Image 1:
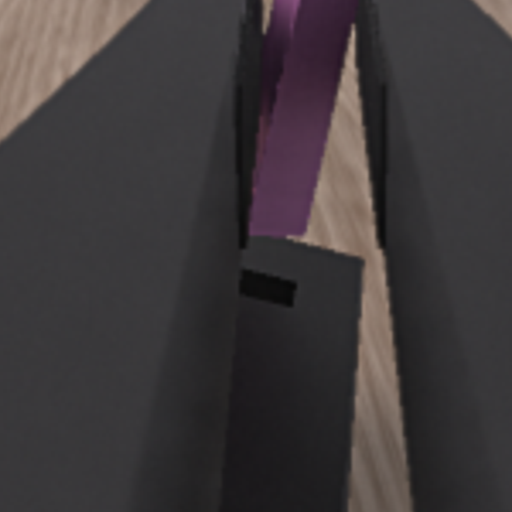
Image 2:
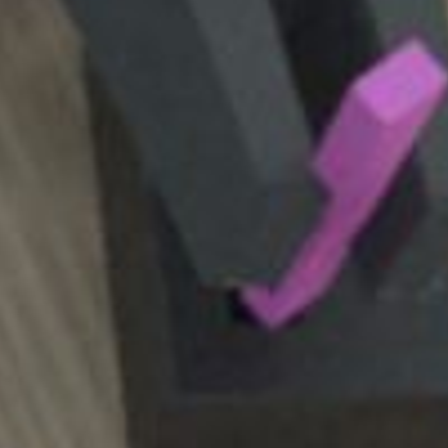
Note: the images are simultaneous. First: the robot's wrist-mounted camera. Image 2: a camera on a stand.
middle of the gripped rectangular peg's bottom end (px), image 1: (264, 227)
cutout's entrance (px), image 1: (258, 285)
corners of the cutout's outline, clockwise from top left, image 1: (225, 263), (297, 282), (292, 308), (216, 288)
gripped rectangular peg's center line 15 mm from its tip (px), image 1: (298, 77)
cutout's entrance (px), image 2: (263, 304)
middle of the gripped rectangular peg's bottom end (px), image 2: (283, 291)
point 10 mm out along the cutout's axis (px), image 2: (283, 244)
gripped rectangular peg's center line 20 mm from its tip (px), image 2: (332, 204)
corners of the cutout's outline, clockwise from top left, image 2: (223, 284), (297, 284), (303, 323), (229, 324)
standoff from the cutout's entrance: 4.9 mm
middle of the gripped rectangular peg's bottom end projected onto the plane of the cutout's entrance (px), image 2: (273, 320)
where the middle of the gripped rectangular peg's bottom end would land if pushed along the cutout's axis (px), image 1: (253, 273)

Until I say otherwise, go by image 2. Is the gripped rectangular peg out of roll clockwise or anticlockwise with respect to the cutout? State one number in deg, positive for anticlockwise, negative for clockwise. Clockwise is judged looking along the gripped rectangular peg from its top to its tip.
37

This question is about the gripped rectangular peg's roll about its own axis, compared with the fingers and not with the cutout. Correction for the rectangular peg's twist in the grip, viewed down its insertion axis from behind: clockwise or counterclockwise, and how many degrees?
Clockwise 34°

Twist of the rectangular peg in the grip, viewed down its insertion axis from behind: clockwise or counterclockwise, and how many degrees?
Counterclockwise 34°

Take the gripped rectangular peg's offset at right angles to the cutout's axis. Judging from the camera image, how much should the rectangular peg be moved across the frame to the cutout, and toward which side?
1.4 mm toward the left

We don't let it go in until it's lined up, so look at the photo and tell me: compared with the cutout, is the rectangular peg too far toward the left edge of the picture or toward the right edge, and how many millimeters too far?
Toward the right edge, 1.4 mm

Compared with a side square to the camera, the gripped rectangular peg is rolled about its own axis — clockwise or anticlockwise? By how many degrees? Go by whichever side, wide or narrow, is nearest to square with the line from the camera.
clockwise, 21°

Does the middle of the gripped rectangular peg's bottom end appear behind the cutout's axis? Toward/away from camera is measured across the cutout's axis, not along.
no

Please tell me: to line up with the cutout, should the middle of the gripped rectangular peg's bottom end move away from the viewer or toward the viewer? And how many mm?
away, 1.5 mm

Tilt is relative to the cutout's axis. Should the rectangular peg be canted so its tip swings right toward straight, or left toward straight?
Right

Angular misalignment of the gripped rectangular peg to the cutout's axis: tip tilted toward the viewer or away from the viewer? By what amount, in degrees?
away, 11°

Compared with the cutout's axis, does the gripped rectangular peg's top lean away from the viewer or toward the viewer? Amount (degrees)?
toward, 11°

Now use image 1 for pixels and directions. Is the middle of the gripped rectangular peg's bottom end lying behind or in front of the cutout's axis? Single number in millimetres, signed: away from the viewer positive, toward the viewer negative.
1.9

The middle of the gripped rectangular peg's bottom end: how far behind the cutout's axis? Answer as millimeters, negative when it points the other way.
1.9
